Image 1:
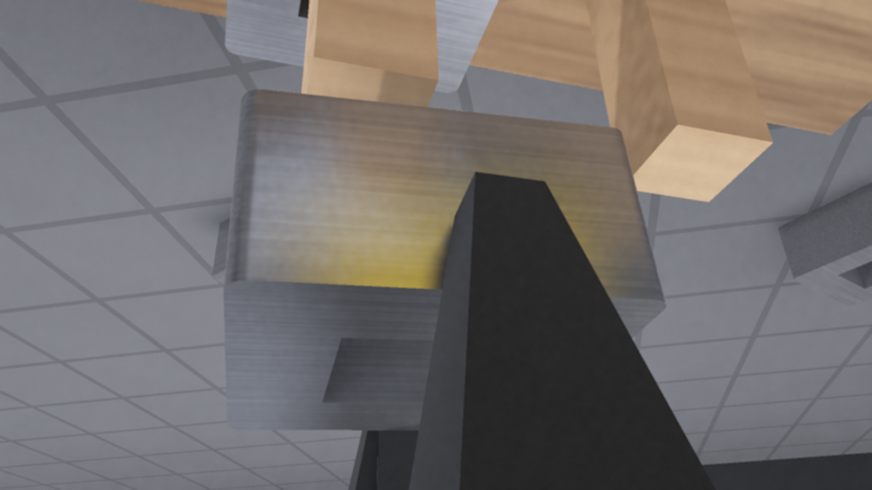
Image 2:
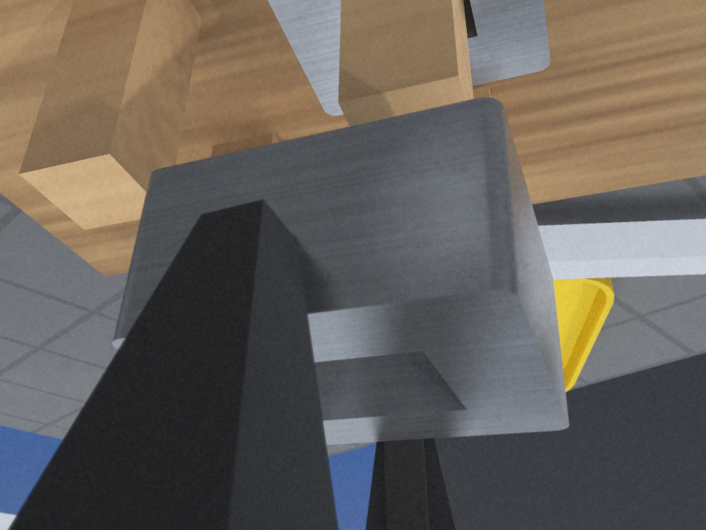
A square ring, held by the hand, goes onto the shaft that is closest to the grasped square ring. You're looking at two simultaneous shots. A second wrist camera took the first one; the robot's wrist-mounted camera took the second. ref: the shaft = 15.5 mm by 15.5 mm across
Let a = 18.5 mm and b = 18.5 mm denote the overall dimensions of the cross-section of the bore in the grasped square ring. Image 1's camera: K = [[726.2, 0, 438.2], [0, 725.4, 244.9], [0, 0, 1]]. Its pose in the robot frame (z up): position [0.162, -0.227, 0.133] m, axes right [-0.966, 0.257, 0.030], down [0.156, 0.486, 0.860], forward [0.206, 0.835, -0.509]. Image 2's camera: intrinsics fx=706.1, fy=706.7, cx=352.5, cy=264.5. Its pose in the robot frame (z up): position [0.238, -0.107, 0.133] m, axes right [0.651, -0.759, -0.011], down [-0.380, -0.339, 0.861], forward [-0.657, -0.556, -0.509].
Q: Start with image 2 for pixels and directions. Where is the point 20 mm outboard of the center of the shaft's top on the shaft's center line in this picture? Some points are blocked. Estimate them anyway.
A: (417, 258)
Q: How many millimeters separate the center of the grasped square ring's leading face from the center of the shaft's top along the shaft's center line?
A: 15 mm
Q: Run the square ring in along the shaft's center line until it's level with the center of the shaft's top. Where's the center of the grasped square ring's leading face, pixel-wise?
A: (370, 137)
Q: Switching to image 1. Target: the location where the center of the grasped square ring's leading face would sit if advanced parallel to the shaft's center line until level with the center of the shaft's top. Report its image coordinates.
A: (407, 118)
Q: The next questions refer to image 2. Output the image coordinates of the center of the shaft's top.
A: (411, 129)
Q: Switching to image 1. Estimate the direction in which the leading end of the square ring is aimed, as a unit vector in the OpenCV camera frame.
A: [-0.07, -0.86, 0.51]
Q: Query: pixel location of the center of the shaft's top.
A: (364, 110)
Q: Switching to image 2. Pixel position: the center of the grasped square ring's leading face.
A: (370, 232)
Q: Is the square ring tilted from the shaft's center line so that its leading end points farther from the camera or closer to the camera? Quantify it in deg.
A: closer, 1°
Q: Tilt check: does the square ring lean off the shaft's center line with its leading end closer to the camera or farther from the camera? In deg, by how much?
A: closer, 1°
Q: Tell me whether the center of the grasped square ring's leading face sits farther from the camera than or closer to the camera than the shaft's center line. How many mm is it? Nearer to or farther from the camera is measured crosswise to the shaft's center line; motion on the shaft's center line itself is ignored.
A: farther, 1 mm
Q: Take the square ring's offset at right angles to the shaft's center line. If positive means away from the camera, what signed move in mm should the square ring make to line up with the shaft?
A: -1 mm
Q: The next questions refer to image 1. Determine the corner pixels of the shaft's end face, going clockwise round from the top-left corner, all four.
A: (313, 57), (438, 80), (407, 154), (297, 137)
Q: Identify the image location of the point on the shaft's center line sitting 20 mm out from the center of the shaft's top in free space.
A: (361, 241)
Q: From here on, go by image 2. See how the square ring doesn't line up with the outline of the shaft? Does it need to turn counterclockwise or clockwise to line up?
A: clockwise
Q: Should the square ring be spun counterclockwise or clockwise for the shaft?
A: Clockwise
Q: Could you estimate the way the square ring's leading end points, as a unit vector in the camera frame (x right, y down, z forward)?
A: [0.04, -0.87, 0.49]
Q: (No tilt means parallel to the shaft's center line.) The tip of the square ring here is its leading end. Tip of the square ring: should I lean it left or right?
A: Left.
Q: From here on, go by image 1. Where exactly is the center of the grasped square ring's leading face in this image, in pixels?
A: (408, 215)
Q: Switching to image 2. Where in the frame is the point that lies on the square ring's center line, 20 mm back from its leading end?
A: (365, 386)
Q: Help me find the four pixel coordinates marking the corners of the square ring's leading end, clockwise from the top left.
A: (143, 170), (499, 90), (554, 282), (294, 316)
